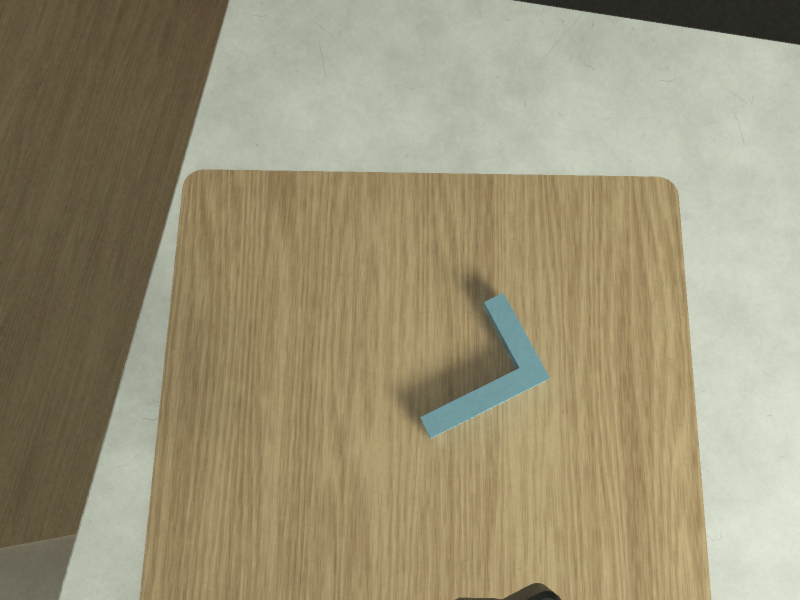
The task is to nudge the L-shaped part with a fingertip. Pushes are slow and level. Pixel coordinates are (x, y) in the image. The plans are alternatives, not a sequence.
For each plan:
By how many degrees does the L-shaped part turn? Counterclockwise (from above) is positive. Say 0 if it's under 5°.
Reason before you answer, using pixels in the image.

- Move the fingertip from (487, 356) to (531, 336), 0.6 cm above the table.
Center of mass: (493, 373)
Looking along the push, its line passes 1.4 cm left of the center of mass.
Pushing on the left turns it clockwise.
Answer: -6

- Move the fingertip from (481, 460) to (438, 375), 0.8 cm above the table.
Center of mass: (493, 373)
Looking along the push, its line passes 3.9 cm left of the center of mass.
Pushing on the left turns it clockwise.
Answer: -39
